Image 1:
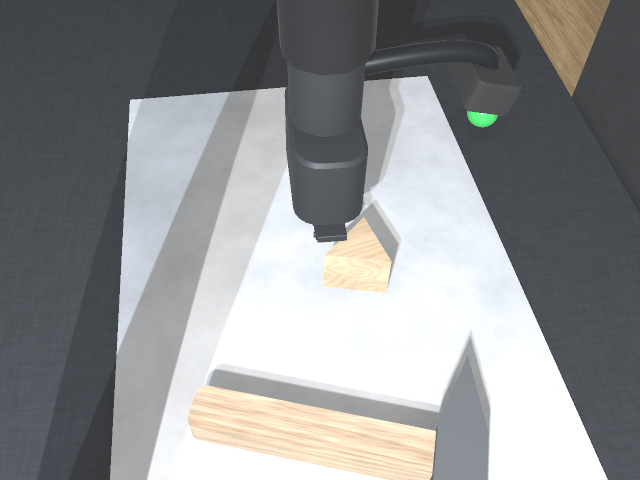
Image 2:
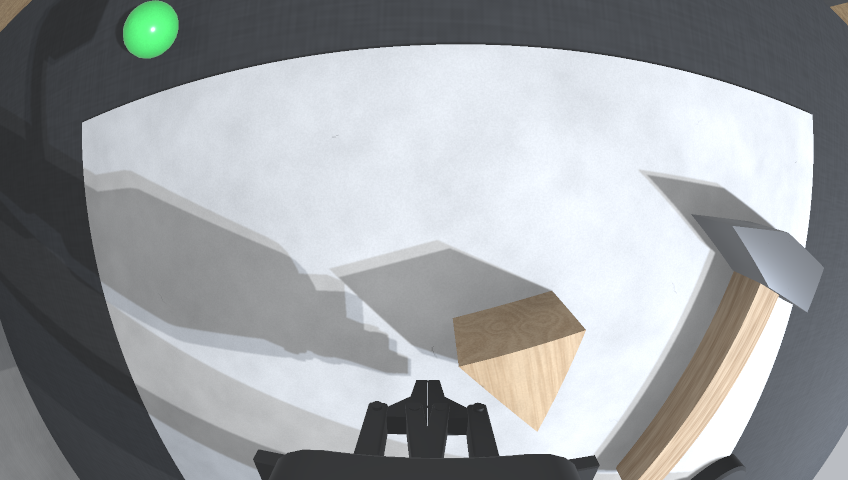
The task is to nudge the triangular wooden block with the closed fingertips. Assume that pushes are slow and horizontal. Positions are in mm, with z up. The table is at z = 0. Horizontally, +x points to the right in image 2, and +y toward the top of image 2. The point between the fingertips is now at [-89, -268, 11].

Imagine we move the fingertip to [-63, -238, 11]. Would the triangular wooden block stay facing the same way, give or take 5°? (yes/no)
no

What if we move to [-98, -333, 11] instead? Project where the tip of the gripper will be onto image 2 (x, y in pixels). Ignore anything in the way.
[411, 472]

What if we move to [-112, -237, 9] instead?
[376, 325]

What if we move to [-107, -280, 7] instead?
[392, 400]

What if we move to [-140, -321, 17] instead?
[333, 462]
